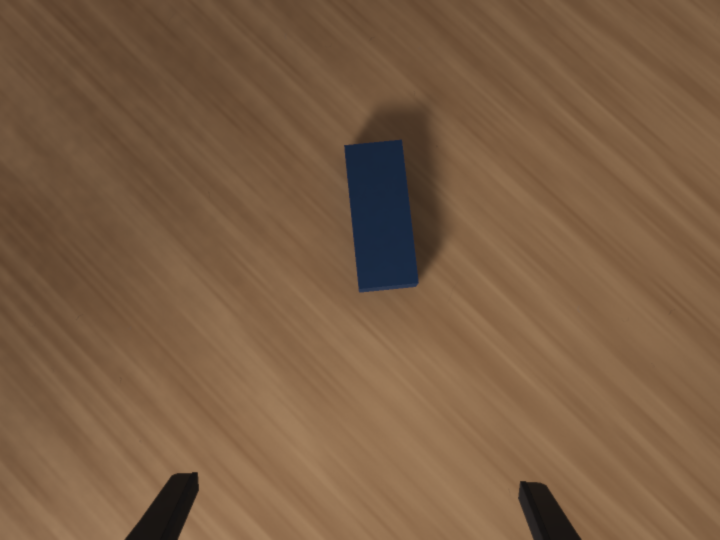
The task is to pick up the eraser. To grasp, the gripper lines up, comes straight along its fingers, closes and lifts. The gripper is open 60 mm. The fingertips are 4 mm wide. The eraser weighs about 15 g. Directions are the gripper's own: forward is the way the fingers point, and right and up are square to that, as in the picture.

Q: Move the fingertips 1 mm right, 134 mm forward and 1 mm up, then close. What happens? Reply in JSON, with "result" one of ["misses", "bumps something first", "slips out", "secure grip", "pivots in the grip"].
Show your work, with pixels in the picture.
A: Open fingertips: (292, 272) and (441, 276)
Their height above the table: 10 mm
Way in: clear.
The fingers overlap it by 5 mm from their tips.
Width at the pads: 23 mm
Once gripped, the pads press on it head-on.
Weight: about 15 g
Center of mass: (380, 216)
The pads can hold that.
Answer: {"result": "secure grip"}

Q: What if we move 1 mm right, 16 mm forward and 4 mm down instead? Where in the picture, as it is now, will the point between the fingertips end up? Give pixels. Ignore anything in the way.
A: (365, 453)
